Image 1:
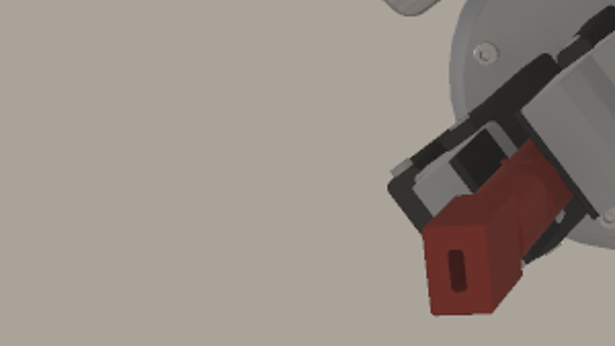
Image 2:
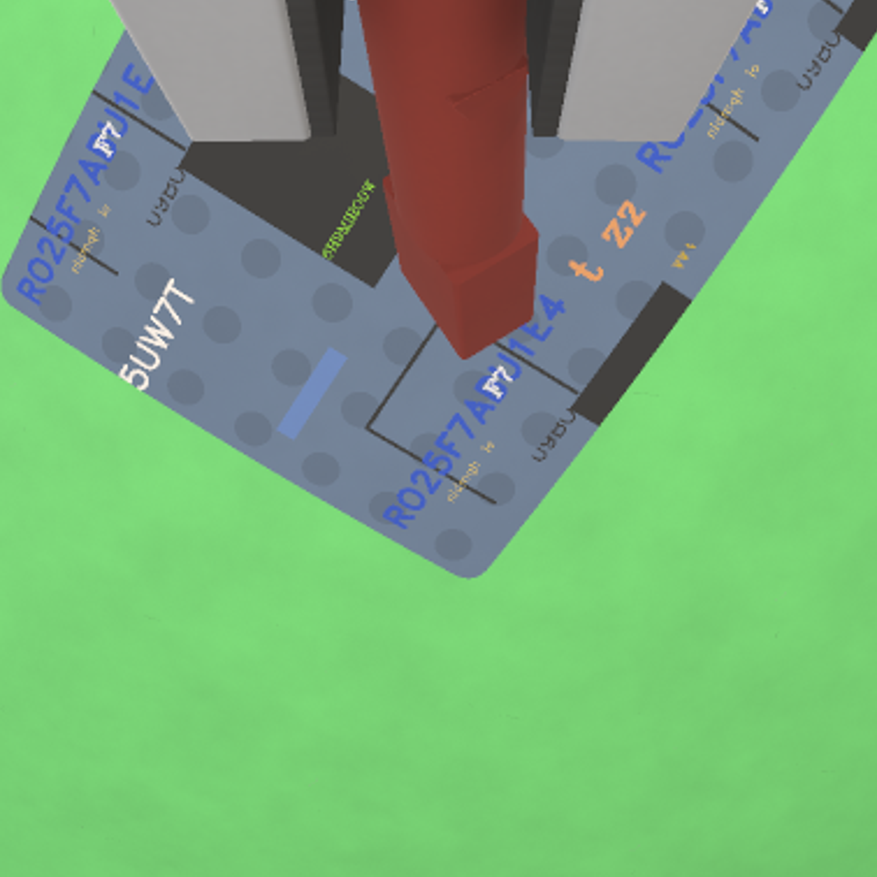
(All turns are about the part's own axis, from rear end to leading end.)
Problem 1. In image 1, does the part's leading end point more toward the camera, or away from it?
Toward

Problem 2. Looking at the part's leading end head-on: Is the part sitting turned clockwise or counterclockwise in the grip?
Clockwise

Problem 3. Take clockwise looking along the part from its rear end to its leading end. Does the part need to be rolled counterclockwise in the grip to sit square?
No

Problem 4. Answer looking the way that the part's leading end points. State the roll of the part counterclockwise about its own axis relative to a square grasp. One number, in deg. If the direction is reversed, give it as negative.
31.7

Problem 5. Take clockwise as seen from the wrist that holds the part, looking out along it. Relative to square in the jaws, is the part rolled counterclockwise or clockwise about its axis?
Counterclockwise
